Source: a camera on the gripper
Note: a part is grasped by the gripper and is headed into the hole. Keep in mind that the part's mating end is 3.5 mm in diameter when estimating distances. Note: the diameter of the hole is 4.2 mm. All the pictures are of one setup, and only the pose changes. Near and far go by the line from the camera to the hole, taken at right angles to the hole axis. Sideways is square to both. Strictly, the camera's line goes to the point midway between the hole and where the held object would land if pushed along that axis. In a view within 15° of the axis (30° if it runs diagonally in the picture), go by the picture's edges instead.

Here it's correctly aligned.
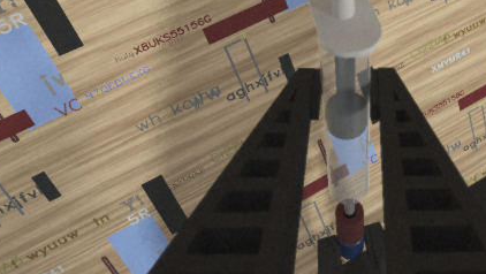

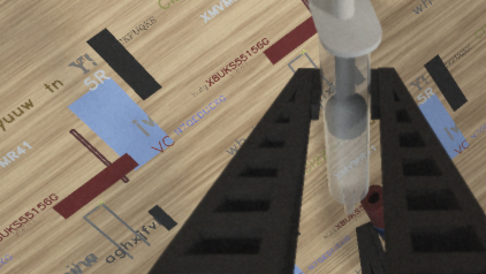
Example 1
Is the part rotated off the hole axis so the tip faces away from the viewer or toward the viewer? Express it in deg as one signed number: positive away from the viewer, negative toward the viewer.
8
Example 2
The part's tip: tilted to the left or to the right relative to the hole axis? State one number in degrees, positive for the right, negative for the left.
-15
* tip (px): (349, 210)
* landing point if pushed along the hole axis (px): (355, 220)
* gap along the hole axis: 6.6 mm
